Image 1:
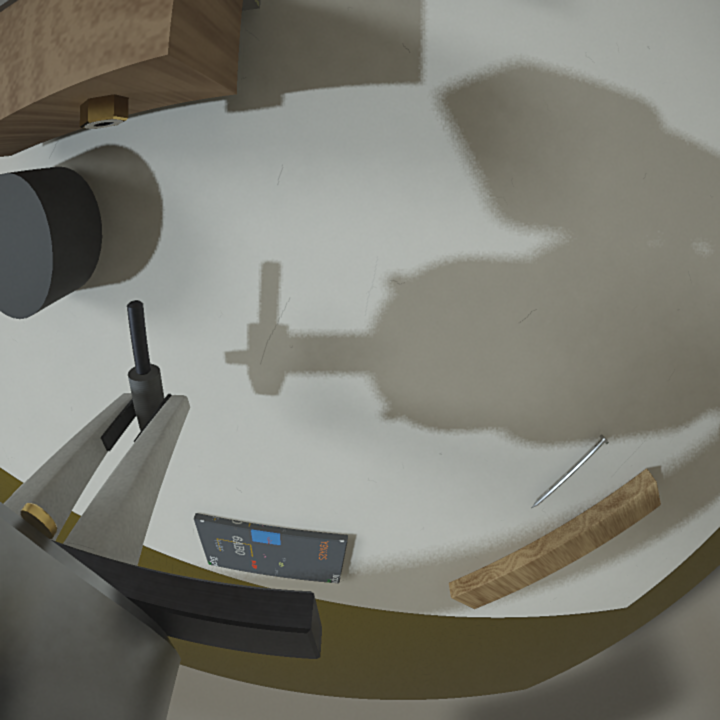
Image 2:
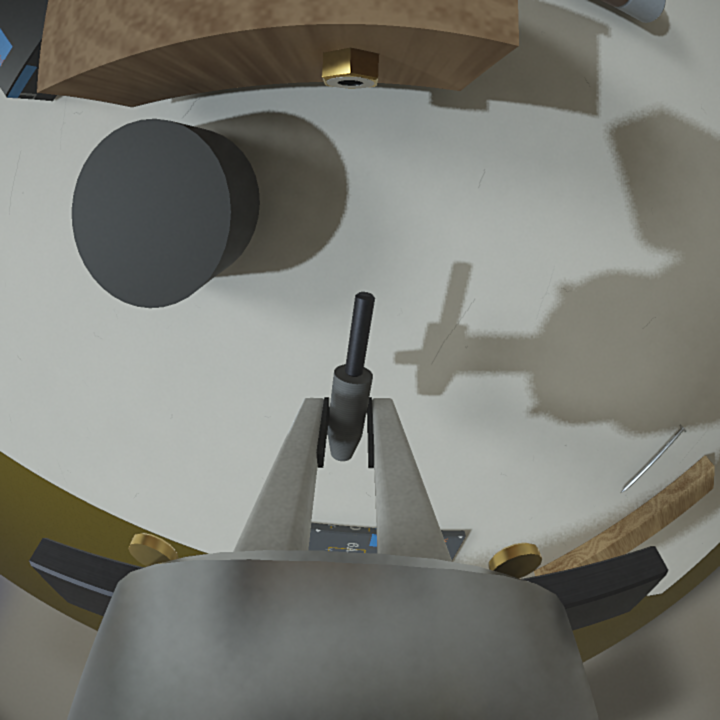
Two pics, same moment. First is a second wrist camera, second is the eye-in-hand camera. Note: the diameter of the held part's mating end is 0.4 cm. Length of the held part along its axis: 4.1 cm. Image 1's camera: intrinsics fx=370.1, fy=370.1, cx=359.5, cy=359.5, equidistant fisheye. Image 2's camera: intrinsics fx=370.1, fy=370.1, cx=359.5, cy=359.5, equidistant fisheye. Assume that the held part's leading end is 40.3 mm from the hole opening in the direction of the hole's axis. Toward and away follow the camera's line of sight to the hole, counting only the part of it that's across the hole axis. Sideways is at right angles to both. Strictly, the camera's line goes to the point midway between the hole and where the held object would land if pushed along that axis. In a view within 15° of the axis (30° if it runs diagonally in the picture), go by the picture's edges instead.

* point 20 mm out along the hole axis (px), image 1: [107, 214]
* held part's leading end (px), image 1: [134, 302]
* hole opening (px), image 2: [350, 82]
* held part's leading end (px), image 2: [365, 293]
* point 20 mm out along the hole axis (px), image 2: [346, 187]
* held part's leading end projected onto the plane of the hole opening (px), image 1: [118, 119]
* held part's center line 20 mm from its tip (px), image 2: [352, 381]

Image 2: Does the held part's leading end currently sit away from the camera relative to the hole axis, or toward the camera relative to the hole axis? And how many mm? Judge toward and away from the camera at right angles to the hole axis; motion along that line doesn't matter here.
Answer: toward, 0.1 mm
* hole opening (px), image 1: [103, 124]
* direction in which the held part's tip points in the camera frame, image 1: [0.14, -0.88, -0.46]

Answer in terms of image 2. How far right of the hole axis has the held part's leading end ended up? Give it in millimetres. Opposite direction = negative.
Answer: 4.1

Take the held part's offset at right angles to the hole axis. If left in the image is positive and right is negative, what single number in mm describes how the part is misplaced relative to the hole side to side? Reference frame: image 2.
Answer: -4.1 mm
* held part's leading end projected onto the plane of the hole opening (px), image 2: [373, 83]

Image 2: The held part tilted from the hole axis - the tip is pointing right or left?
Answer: right
